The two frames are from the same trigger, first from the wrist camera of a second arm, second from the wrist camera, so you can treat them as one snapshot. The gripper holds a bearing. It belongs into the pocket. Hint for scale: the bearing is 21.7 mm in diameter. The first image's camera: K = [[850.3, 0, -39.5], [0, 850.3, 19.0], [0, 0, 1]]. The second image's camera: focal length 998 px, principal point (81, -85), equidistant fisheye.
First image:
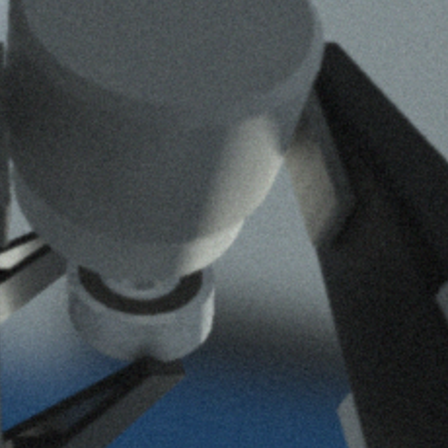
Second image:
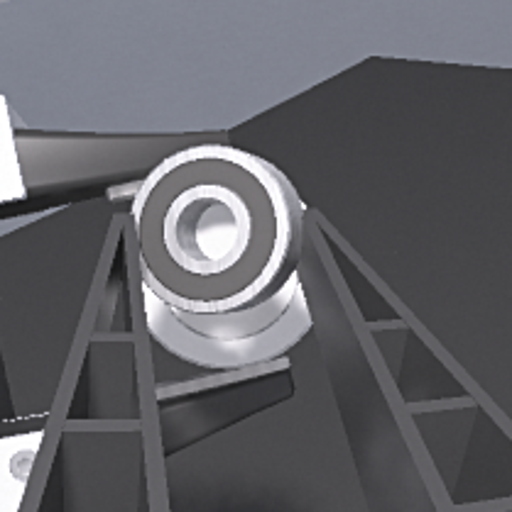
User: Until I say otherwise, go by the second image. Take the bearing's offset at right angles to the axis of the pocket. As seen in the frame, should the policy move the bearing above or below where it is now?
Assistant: Below

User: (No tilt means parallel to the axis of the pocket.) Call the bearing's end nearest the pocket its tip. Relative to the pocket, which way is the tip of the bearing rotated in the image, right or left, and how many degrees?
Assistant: Right, 18 degrees

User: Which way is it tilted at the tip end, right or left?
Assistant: right

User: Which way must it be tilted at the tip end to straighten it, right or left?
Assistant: left
